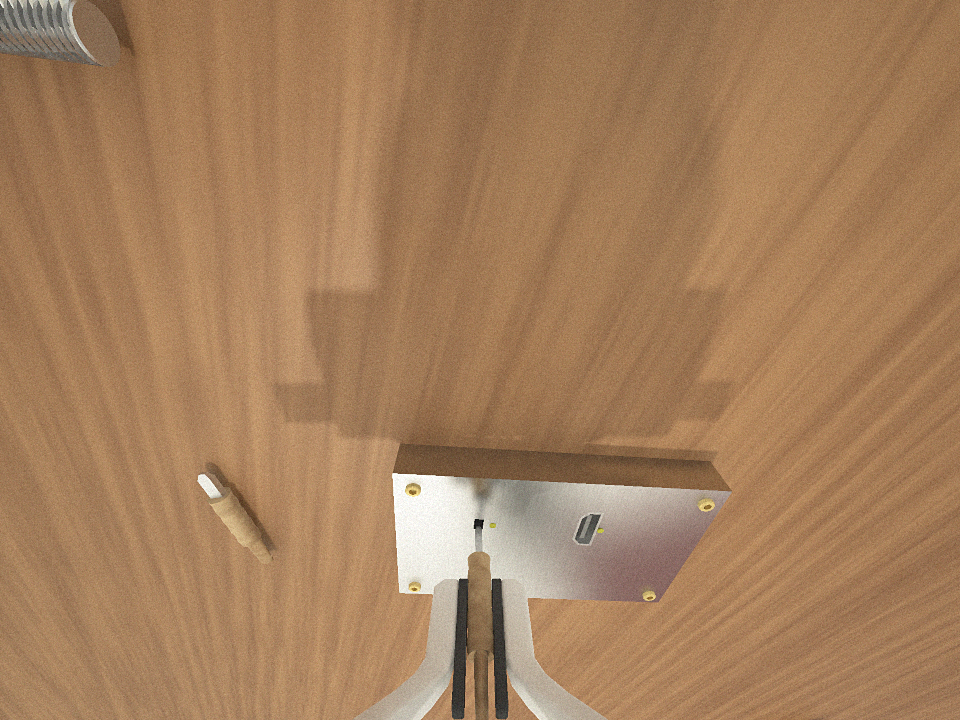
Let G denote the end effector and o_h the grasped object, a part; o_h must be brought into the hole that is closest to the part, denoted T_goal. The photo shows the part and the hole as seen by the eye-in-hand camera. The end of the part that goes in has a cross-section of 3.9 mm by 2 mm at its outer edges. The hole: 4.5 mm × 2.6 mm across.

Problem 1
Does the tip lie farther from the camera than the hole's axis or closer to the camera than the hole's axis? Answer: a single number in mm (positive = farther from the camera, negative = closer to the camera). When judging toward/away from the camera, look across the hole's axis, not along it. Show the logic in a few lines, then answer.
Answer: Tip at [478, 528], hole at [478, 524]
Gap along the axis ≈ 0.2 mm
Pushed straight in, it lands at [478, 528]
Its miss has a component of 3.7 px farther from the camera
Scale that way ≈ 2.07 px/mm
Offset = 3.7 / 2.07 = 1.8 mm
Answer: 1.8

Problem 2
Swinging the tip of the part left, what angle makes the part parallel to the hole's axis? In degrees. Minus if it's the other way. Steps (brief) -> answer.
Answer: Tip at [478, 528]
30 mm back along its center line: [480, 642]
If it were straight, that would be at [478, 648]
The difference has a component of 1.7 px right
At about 4.4 px/mm, that's 1.7 / 4.4 = 0.4 mm
Its rear end leans asin(0.4 / 30) = 1° that way, so its tip points left
Answer: -1

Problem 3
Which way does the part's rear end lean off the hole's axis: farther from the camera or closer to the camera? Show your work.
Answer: Tip at [478, 528]
30 mm back along its center line: [480, 642]
If it were straight, that would be at [478, 648]
The difference has a component of 5.4 px closer to the camera
At about 1.97 px/mm, that's 5.4 / 1.97 = 2.7 mm
Its rear end leans asin(2.7 / 30) = 5° that way, so its tip points farther from the camera
Answer: closer
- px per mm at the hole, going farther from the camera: 2.1
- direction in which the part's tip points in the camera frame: [-0.02, -0.44, 0.90]
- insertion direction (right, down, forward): [-0.01, -0.52, 0.85]
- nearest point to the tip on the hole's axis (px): [478, 525]
